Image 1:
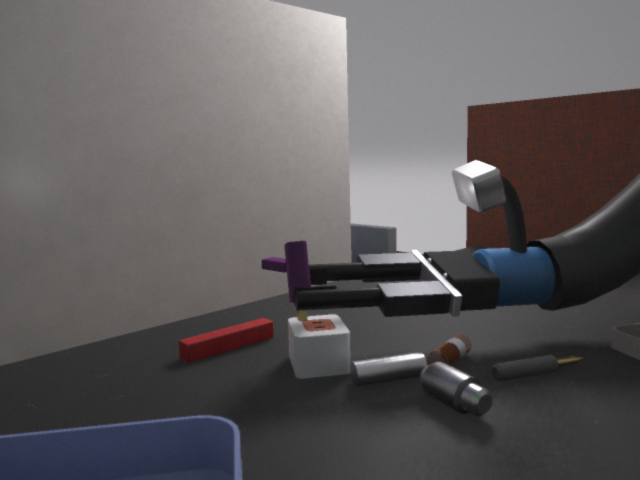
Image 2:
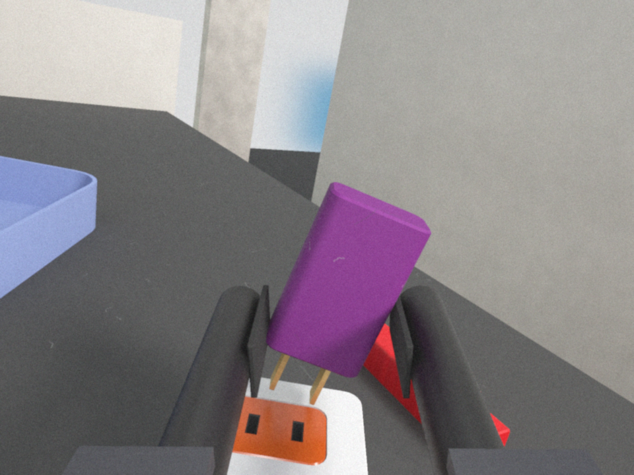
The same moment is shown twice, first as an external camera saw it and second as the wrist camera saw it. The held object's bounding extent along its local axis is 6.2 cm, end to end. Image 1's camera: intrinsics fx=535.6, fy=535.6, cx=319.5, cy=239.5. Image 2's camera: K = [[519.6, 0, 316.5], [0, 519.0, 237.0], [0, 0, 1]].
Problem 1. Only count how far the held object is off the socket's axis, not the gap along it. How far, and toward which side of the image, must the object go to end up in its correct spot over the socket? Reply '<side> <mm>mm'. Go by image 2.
left 2.7mm
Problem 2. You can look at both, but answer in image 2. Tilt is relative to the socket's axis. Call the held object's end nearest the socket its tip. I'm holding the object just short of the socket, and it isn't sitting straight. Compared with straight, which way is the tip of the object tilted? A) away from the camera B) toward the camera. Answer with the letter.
B
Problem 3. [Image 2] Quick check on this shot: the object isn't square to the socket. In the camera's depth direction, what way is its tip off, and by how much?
Toward the camera, 2°
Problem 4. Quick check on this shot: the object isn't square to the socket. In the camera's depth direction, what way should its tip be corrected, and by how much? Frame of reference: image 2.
Away from the camera, 2°
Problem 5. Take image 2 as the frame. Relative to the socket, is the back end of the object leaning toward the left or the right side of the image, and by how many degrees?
Toward the right side, 12 degrees
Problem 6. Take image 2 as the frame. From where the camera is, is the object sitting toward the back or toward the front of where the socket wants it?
back
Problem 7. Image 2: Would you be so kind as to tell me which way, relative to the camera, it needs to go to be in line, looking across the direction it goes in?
Toward the camera
